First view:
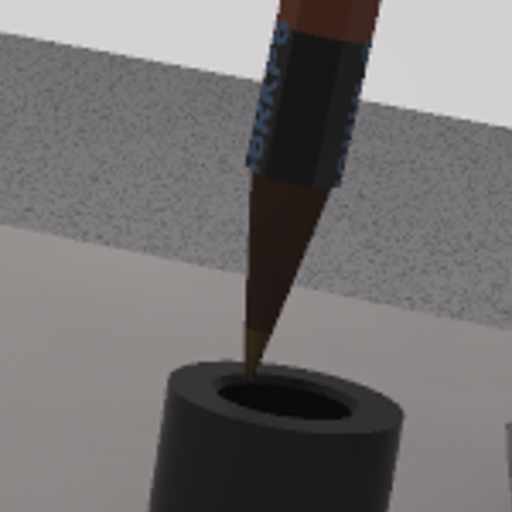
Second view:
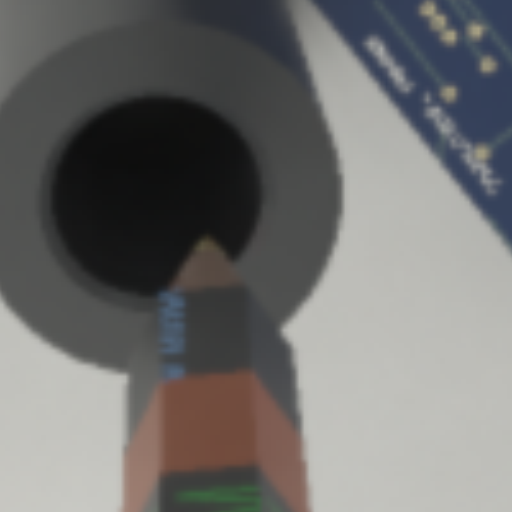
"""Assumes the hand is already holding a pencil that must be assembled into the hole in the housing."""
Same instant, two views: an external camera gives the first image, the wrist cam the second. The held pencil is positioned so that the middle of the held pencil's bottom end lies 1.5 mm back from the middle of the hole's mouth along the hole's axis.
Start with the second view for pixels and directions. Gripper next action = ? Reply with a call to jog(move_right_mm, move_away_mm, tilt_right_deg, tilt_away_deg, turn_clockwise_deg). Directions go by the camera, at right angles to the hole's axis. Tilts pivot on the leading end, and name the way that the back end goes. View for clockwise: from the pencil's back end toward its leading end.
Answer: jog(-2.9, -3.4, 3, 2, 0)
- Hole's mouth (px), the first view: [285, 396]
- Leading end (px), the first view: [248, 378]
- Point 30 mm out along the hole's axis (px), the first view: [328, 132]
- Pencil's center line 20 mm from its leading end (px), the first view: [286, 204]
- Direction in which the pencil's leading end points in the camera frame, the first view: [-0.19, 0.96, 0.21]
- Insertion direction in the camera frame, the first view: [-0.14, 0.96, 0.23]
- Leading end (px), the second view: [207, 245]
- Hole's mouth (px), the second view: [157, 200]
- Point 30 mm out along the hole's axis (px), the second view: [180, 354]
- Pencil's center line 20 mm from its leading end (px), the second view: [210, 340]
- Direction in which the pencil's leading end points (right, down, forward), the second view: [-0.02, -0.20, 0.98]
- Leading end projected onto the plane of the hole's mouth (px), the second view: [205, 238]
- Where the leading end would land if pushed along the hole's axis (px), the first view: [245, 391]
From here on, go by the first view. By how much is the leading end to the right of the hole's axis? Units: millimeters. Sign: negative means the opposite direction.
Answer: -4.4
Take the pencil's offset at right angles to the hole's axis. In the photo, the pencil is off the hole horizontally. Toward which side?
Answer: The left side
